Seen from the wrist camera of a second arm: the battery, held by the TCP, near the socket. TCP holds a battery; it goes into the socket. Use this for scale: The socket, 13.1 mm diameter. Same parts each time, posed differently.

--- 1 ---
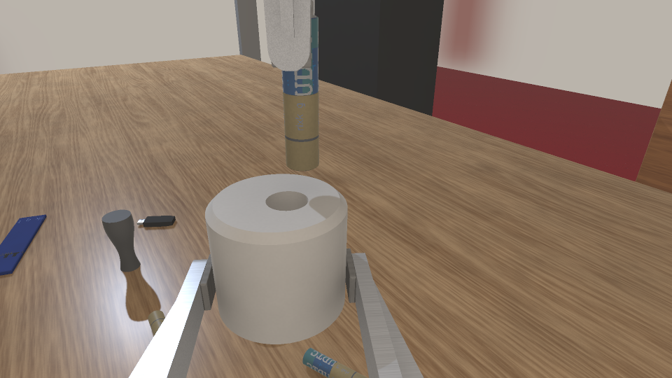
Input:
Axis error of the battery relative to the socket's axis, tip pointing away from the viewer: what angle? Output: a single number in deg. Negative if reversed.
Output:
+2
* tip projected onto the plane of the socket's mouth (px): (303, 187)
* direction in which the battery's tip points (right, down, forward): [-0.02, 0.88, 0.47]
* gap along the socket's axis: 8 mm

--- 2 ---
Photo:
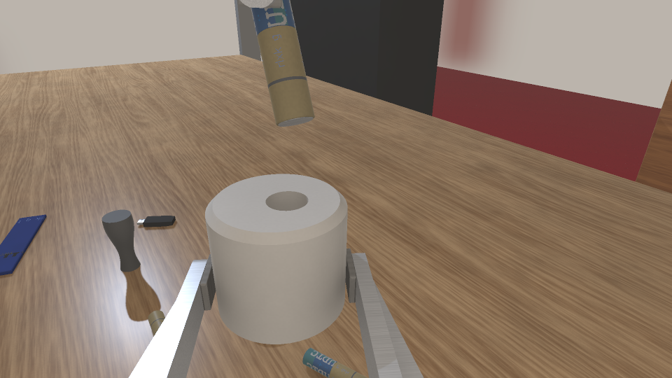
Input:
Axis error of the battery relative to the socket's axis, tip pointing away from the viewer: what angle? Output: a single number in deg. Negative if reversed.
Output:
-26
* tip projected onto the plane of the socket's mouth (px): (298, 210)
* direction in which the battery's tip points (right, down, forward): [0.21, 0.98, 0.02]
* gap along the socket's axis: 27 mm

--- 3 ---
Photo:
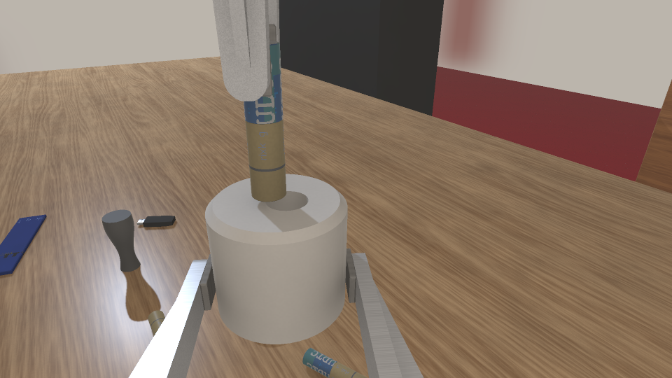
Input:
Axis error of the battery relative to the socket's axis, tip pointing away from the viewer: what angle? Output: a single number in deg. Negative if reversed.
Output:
0
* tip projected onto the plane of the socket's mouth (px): (269, 200)
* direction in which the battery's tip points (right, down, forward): [-0.01, 0.90, 0.44]
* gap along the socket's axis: 2 mm
